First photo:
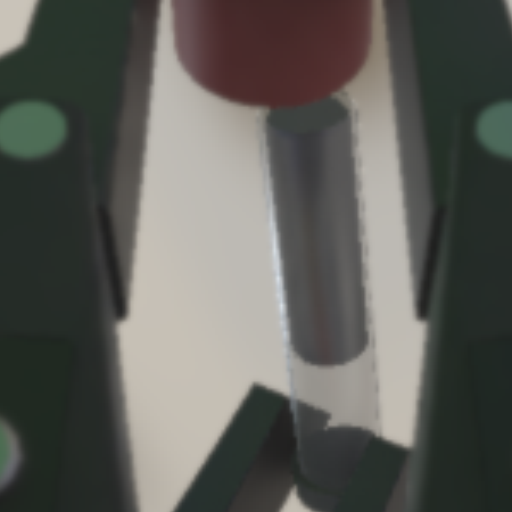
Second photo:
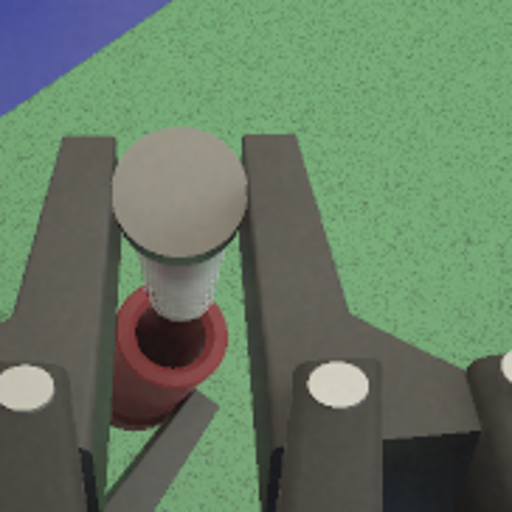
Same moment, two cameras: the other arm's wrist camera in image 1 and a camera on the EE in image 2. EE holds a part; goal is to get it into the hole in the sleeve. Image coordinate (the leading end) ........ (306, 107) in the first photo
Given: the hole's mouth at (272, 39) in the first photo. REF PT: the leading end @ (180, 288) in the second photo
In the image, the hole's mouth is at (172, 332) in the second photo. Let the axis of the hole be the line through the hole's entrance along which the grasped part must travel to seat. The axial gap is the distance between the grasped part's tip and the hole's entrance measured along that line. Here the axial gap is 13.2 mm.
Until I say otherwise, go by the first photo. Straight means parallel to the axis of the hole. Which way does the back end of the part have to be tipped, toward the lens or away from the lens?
Away from the lens
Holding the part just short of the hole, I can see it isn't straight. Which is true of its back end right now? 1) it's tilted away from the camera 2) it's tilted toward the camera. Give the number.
2
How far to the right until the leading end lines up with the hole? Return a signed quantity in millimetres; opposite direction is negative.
-3.6
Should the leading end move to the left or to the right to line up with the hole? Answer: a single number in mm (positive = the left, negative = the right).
3.6
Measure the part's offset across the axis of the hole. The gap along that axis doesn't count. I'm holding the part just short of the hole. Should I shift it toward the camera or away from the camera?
I should shift it toward the camera.
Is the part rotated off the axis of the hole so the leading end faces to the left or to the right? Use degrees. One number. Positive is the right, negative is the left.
-5
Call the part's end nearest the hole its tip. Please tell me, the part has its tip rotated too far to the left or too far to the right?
Too far to the left.
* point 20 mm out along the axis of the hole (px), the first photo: (273, 161)
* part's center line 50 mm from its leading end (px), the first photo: (336, 410)
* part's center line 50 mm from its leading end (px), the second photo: (180, 224)
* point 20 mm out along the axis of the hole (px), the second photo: (201, 299)
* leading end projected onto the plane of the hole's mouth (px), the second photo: (163, 310)
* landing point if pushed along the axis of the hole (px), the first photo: (308, 23)
